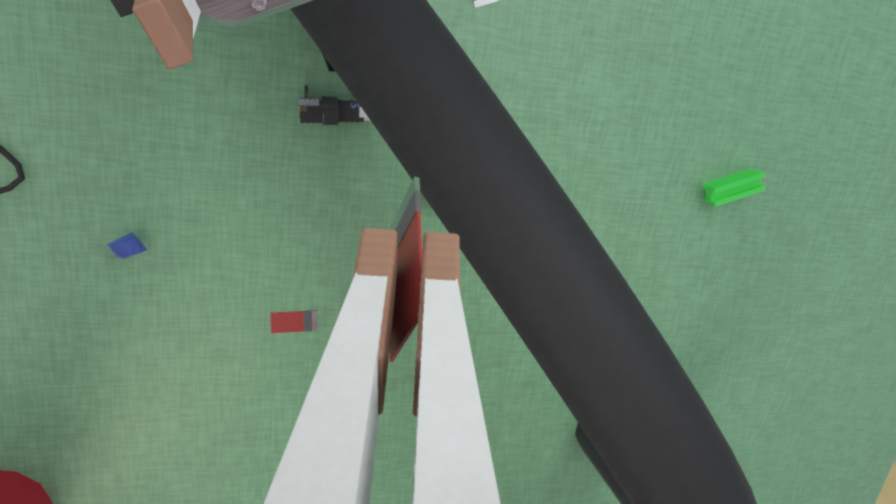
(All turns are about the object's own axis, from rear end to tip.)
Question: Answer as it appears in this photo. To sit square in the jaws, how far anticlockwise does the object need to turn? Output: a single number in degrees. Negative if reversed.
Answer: +19
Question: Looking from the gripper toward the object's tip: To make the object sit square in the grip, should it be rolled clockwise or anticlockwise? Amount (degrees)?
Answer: anticlockwise, 19°
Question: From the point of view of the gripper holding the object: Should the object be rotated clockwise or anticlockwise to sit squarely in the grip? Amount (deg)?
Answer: anticlockwise, 19°
